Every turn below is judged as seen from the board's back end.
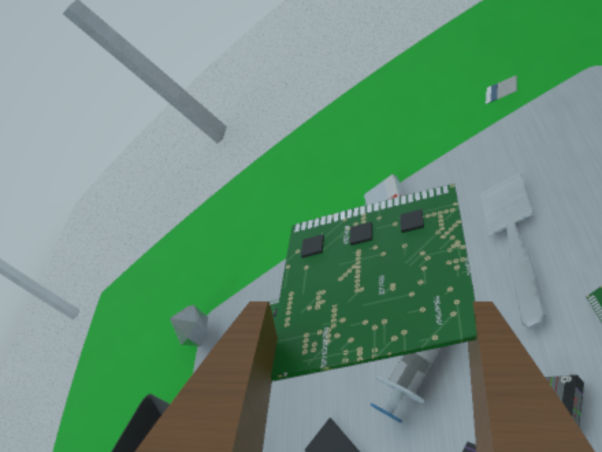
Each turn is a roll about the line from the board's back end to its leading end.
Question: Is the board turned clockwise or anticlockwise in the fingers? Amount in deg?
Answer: 16.2 degrees anticlockwise
